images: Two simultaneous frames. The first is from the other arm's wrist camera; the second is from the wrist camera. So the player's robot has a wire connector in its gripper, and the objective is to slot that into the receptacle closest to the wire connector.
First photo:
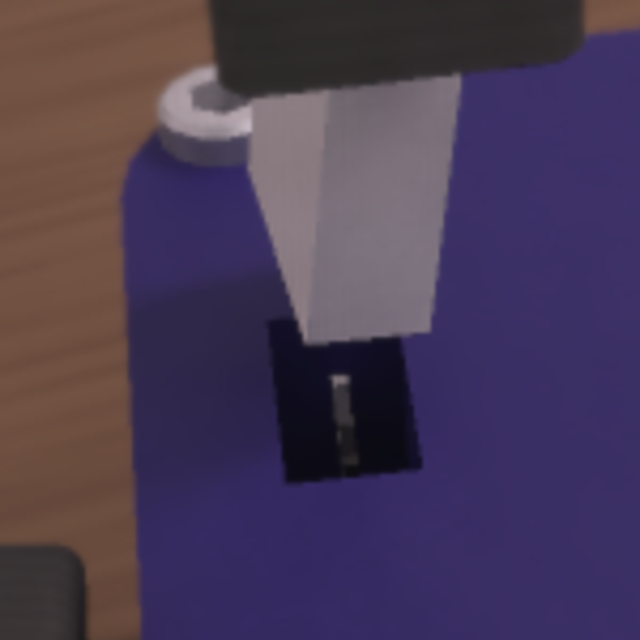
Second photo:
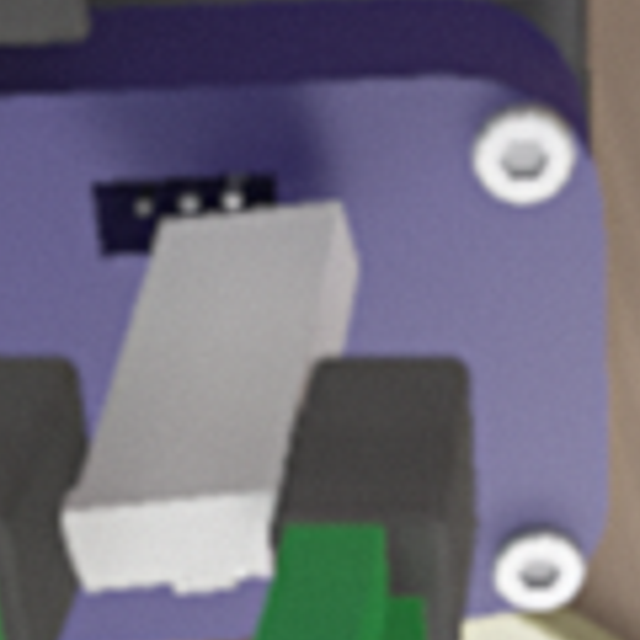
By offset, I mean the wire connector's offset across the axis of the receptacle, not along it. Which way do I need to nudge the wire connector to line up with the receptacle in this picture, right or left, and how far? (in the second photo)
Left, 5 mm

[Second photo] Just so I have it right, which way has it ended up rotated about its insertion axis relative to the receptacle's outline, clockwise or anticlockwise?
Anticlockwise

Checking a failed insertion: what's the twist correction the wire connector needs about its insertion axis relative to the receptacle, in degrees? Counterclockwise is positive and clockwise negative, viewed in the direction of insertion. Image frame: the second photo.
-8°

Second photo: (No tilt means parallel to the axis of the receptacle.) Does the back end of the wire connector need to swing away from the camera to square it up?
No

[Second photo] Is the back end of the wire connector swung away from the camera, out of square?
Yes

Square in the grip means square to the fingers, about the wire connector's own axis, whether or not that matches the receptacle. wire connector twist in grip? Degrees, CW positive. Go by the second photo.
-8°

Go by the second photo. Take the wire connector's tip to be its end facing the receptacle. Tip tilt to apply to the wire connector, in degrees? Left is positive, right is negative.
+6°

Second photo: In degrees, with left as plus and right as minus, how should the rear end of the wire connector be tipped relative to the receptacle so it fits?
-6°

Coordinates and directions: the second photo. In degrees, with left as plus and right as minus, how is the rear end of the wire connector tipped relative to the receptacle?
+6°
